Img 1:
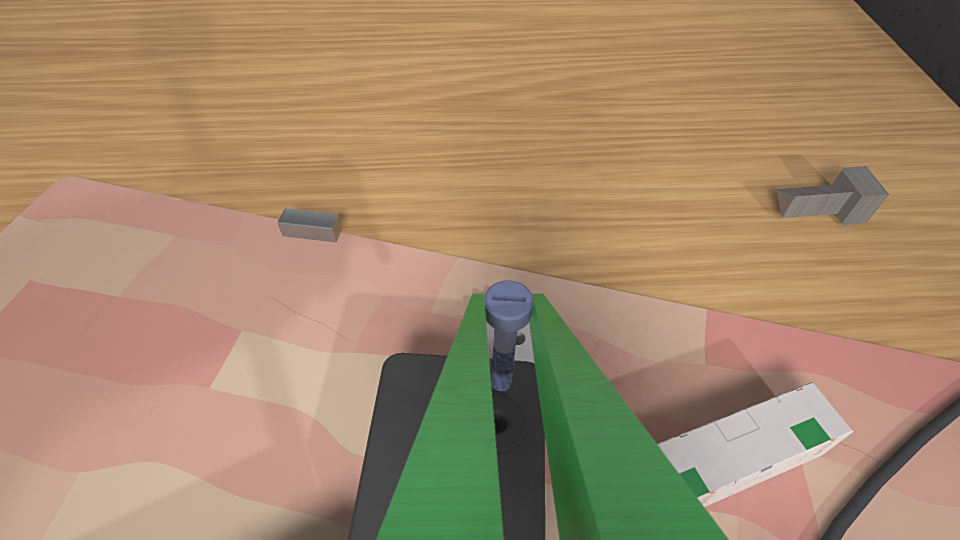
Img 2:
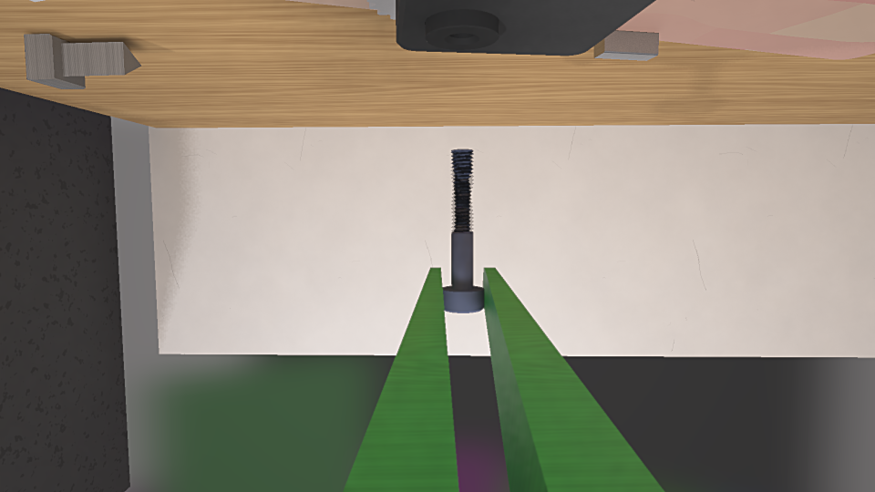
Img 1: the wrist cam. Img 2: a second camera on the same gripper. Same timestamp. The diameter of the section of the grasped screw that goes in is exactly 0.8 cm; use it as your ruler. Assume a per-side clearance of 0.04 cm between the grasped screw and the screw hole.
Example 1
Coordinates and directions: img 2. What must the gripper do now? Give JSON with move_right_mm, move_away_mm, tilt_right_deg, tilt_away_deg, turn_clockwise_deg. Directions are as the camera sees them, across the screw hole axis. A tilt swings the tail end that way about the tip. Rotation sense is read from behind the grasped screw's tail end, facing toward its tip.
{"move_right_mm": -0.2, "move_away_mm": -0.1, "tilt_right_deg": 0, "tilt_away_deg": 0, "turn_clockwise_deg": 0}
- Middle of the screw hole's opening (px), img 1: (497, 422)
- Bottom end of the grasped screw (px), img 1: (501, 382)
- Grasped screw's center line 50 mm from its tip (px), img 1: (508, 308)
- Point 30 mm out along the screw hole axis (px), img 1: (500, 390)
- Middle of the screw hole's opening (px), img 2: (461, 39)
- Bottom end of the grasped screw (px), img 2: (462, 150)
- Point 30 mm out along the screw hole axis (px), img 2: (461, 129)
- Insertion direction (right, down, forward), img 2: [0.00, -1.00, -0.08]
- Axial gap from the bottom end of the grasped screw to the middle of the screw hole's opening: 36.9 mm
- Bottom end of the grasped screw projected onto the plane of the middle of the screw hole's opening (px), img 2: (462, 39)
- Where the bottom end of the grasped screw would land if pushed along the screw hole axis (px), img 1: (497, 421)
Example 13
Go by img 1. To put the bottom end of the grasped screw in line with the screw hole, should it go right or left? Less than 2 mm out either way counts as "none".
none
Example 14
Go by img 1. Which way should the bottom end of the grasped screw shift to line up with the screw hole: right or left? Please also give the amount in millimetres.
Right, 0.2 mm
